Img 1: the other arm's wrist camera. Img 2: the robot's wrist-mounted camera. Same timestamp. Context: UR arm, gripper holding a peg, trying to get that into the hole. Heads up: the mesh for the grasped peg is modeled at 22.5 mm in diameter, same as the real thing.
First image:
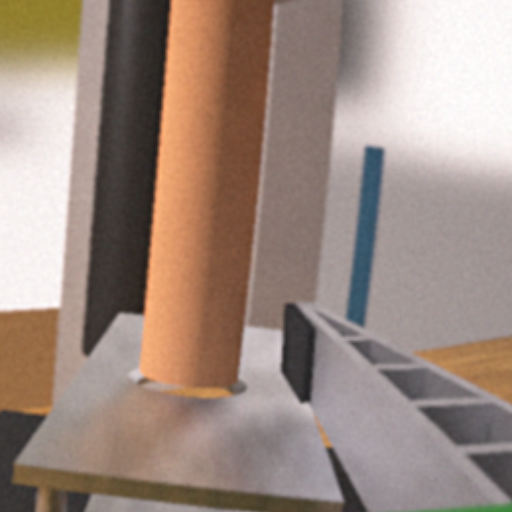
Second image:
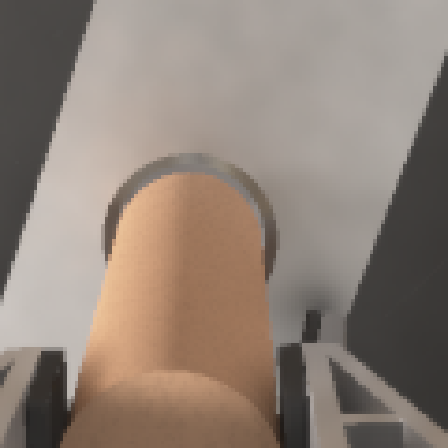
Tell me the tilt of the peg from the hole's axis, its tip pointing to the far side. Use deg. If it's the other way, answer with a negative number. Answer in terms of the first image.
0

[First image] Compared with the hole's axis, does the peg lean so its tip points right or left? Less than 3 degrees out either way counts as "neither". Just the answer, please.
neither
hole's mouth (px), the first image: (188, 380)
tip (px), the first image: (188, 374)
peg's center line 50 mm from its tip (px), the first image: (210, 152)
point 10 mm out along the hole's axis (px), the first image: (192, 337)
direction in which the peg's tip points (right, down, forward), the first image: [-0.08, 0.98, 0.21]
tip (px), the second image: (189, 244)
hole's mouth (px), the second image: (190, 240)
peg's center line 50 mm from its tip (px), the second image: (182, 332)
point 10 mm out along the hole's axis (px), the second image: (188, 255)
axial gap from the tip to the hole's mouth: 1.5 mm
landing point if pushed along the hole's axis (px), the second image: (189, 242)
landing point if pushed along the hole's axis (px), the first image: (188, 380)

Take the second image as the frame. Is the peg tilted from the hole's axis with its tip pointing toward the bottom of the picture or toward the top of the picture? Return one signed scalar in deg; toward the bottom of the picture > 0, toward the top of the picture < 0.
0
